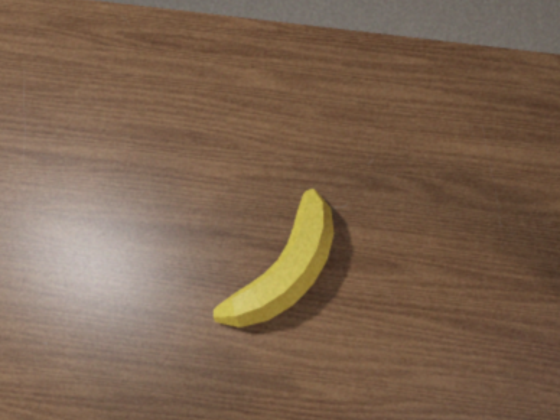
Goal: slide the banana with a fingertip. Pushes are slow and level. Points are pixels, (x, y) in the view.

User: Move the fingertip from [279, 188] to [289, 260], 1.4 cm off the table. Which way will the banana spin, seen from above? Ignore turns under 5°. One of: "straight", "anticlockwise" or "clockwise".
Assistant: clockwise
